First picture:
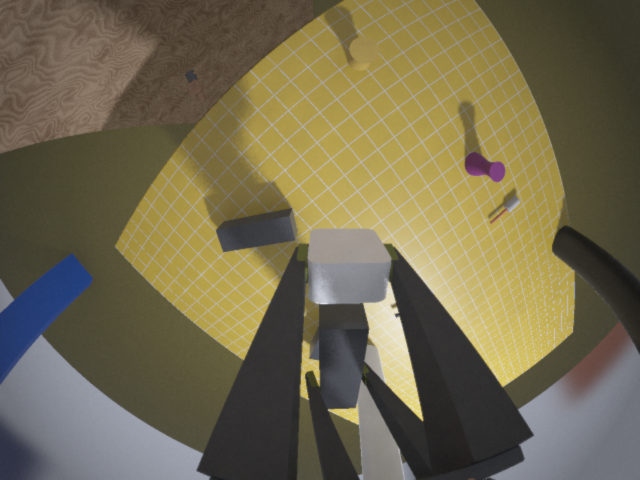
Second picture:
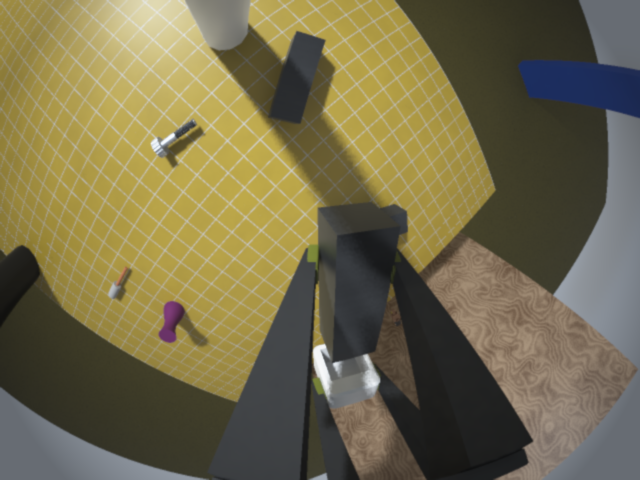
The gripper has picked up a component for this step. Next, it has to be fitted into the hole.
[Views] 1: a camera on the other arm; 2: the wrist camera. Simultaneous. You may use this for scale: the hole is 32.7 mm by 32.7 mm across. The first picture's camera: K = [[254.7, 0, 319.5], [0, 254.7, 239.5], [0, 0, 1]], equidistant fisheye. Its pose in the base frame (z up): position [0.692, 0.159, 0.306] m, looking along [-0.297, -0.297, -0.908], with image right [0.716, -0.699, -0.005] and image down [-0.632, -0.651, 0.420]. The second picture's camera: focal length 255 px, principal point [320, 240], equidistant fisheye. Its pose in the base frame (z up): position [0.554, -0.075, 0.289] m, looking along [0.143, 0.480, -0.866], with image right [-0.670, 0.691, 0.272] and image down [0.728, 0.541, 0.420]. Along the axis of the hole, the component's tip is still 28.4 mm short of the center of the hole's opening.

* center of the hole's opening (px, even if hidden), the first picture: [343, 277]
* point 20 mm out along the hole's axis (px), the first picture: [342, 303]
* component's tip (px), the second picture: [346, 340]

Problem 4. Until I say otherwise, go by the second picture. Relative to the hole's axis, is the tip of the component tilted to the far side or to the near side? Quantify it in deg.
0°

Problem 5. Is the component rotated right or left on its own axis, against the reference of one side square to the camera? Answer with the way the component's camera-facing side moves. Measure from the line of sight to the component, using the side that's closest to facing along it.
right
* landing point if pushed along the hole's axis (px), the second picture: [344, 361]
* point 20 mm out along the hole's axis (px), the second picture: [345, 345]
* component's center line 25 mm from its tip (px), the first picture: [341, 340]
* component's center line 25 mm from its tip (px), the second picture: [348, 318]

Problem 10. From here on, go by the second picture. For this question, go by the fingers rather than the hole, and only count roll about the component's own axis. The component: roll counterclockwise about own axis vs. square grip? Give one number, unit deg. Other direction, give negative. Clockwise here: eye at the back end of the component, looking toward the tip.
17
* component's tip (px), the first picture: [342, 314]
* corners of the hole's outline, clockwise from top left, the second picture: [319, 349], [355, 340], [370, 369], [331, 380]
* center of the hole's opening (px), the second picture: [344, 359]

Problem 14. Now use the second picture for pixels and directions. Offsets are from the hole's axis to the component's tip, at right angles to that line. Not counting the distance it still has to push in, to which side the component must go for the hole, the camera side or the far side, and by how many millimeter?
To the far side, 1.5 mm.

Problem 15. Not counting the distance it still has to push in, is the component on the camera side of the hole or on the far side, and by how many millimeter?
On the camera side, 1.5 mm.
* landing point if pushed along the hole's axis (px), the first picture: [344, 278]
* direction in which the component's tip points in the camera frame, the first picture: [0.00, -0.93, -0.36]
